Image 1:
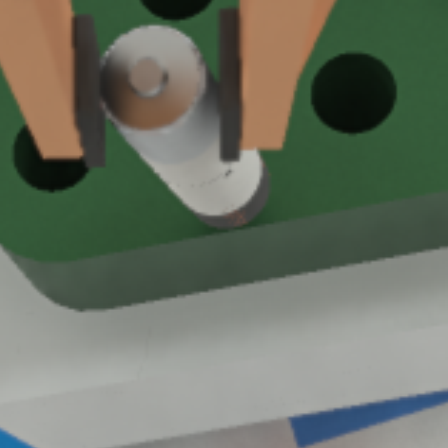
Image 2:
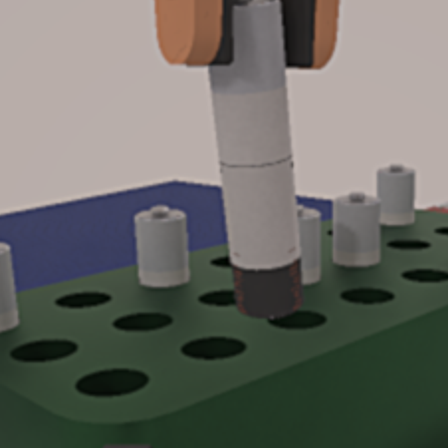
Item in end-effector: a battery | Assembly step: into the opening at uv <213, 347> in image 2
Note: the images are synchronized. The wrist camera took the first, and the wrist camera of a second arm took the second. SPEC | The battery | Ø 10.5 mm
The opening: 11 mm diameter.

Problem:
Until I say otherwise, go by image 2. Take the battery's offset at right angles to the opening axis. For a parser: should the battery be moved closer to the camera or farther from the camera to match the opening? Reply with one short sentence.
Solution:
It should be moved farther from the camera.
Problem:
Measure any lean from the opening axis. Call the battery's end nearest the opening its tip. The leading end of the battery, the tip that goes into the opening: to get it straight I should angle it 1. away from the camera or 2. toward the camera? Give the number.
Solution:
2
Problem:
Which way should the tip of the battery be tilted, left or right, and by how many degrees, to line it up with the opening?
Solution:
Left, 4 degrees
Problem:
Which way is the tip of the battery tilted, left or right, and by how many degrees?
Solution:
Right, 4 degrees
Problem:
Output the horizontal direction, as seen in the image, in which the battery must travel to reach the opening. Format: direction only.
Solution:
left
